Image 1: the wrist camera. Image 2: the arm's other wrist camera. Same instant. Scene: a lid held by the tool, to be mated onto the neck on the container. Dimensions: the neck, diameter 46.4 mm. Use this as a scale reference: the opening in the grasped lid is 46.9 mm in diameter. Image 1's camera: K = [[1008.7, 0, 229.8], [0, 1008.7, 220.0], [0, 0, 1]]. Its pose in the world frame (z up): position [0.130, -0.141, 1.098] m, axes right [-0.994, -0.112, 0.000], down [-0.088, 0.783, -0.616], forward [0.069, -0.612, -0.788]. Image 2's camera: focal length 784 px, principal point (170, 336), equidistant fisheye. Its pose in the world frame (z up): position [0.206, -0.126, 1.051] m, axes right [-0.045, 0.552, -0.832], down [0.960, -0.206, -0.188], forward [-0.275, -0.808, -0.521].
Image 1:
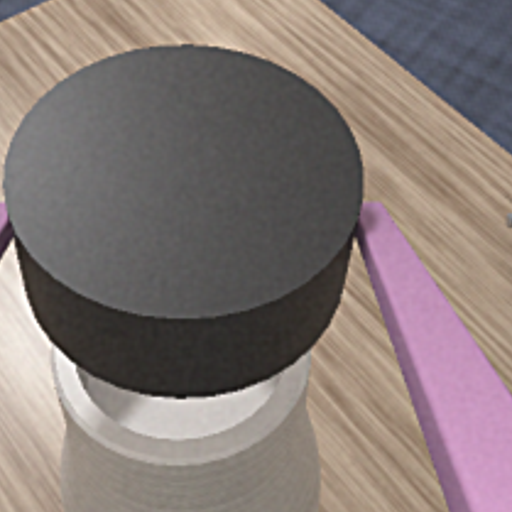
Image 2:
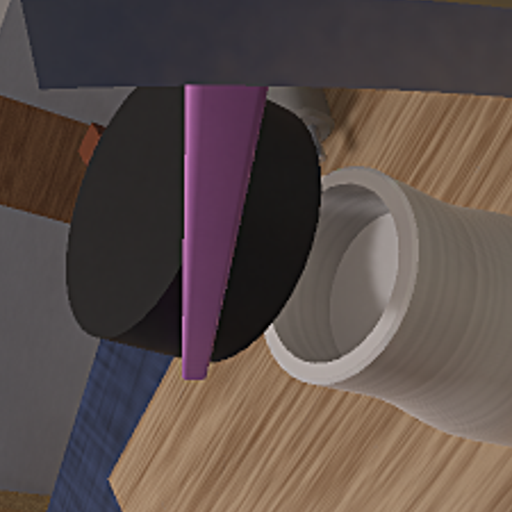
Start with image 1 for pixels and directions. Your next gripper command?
Shift the lid 1.6 mm to the left. Then guide it straight on.
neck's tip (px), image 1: (181, 340)
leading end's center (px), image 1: (185, 255)
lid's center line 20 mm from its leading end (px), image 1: (185, 172)
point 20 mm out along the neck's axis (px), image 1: (176, 275)
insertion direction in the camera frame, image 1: [0.00, 0.62, 0.79]
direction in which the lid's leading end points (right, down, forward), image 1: [-0.03, 0.62, 0.79]
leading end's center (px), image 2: (229, 231)
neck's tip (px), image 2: (328, 271)
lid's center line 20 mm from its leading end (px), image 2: (138, 198)
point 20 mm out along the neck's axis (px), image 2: (253, 246)
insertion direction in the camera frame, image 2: [0.83, 0.19, 0.52]
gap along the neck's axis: 25.6 mm
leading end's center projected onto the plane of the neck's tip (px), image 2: (328, 264)
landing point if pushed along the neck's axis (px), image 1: (190, 341)

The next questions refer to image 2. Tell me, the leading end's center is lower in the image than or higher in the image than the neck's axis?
higher
